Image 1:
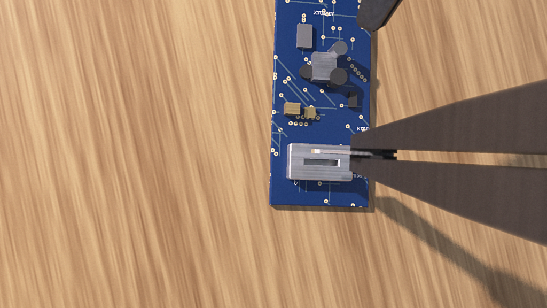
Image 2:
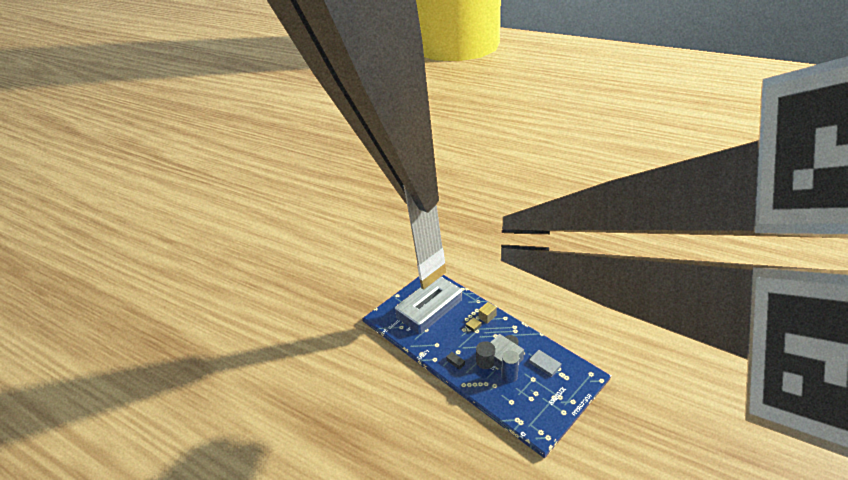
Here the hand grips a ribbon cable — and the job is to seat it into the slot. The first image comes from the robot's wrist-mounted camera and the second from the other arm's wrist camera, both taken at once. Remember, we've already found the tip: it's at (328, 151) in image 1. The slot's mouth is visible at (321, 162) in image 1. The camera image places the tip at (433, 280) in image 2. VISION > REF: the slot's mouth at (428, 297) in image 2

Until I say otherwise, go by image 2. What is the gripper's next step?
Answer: Tilt the ribbon cable's rear end 4° right and 3° to the near side, pivoting on its tip. Shift the ribbon cable 2.1 mm left and 1.6 mm to the far side. Then push it straight in.

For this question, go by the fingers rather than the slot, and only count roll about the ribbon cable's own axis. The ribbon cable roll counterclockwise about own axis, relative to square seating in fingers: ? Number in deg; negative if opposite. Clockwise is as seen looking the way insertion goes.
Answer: 0

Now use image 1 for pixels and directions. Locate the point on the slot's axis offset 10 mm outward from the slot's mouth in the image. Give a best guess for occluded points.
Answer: (329, 160)

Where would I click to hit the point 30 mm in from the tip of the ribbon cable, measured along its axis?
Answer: (359, 153)

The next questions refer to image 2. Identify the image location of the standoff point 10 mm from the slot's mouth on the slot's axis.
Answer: (427, 276)

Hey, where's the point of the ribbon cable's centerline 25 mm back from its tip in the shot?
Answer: (423, 216)

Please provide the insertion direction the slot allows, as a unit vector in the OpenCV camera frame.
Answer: [0.06, 0.77, 0.63]

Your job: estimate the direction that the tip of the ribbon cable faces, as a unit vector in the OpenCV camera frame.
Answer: [0.13, 0.80, 0.58]

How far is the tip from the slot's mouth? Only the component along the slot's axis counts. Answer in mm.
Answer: 9.4 mm

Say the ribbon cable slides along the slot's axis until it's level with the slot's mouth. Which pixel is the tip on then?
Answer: (435, 300)

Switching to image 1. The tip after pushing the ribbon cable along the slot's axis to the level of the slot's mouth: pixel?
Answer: (320, 154)
